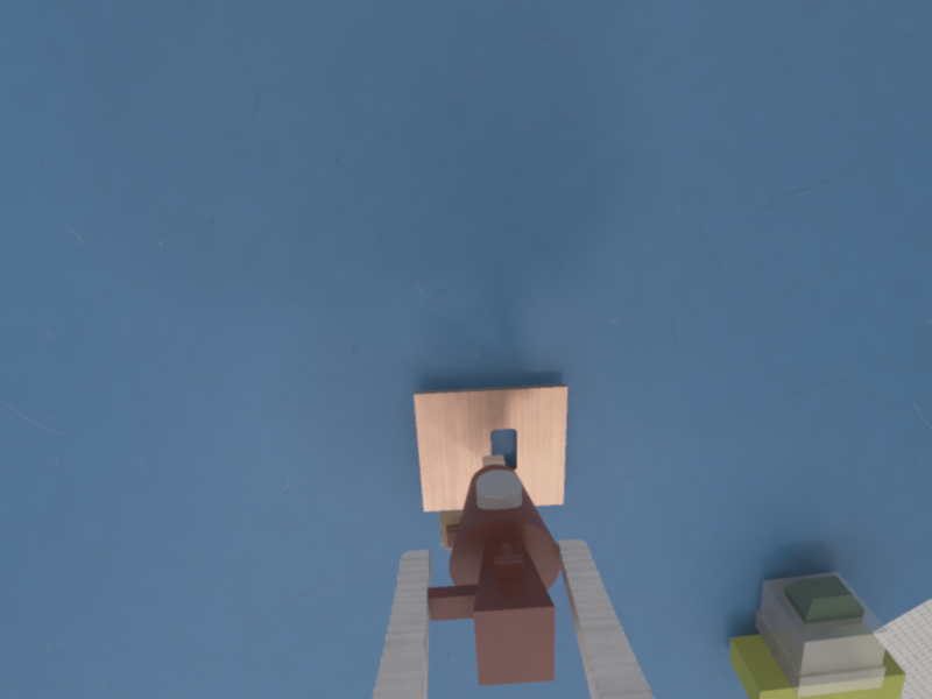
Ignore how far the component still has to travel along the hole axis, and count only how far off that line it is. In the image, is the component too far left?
Yes
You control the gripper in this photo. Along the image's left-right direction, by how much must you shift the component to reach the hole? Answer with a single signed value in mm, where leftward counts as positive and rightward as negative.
-4 mm
